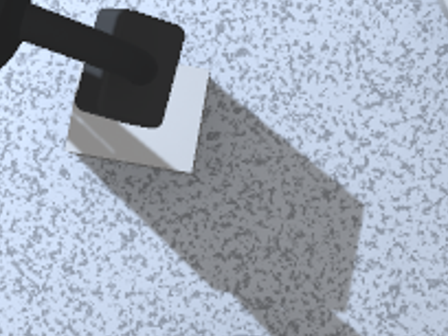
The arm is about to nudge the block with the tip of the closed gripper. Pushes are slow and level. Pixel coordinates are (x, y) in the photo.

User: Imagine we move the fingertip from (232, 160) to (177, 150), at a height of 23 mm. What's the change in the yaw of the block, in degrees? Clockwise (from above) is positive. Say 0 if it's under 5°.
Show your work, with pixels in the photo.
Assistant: In the photo, it goes mostly left.
The center of mass is at (140, 113).
The push's line passes below the center of mass.
Pushing left, below the center of mass, turns it clockwise.
Answer: 9
